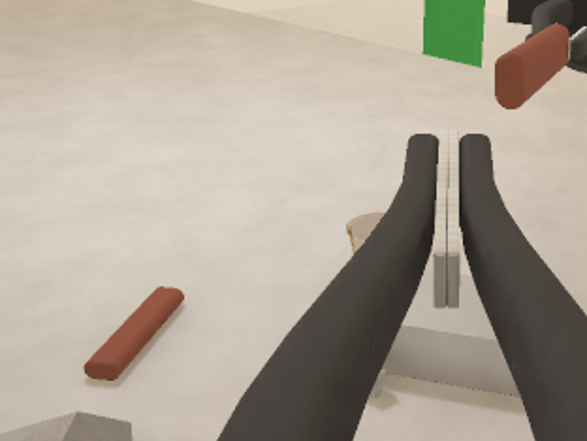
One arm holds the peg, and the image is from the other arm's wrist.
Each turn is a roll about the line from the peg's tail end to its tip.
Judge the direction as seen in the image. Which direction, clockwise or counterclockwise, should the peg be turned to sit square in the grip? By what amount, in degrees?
4.9° clockwise

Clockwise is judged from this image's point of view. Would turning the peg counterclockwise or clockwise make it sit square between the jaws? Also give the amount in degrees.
4.9° clockwise
